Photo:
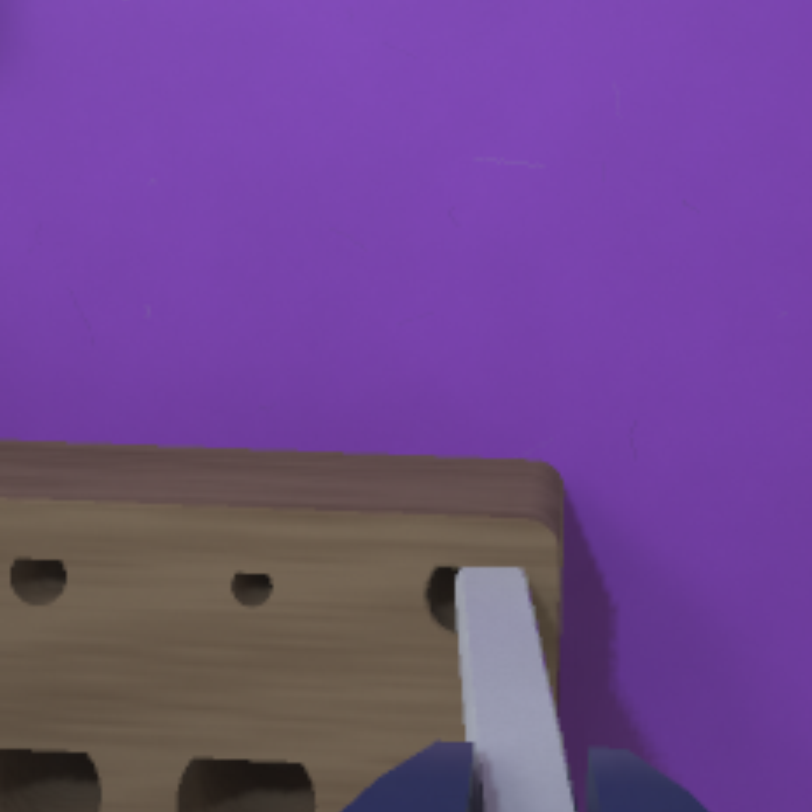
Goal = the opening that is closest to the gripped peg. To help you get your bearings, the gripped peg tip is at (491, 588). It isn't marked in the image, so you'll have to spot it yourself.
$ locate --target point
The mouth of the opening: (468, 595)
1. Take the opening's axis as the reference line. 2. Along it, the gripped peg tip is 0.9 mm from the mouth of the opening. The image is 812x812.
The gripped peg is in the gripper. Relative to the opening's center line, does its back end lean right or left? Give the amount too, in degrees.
7° right

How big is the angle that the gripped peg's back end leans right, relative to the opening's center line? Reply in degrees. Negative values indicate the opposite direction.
7

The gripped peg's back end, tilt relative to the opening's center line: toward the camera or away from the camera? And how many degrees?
2° toward

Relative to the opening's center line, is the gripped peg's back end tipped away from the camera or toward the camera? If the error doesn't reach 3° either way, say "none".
none

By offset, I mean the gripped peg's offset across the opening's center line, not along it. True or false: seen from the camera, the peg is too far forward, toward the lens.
True

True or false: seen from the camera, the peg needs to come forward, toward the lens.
False

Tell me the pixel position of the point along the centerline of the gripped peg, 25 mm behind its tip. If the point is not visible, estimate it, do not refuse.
(500, 648)

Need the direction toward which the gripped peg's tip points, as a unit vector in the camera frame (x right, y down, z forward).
[-0.07, 0.01, 1.00]

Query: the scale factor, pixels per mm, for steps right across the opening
6.2

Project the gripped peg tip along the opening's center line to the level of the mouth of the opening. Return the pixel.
(491, 586)

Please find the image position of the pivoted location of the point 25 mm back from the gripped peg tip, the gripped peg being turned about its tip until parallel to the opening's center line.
(479, 648)
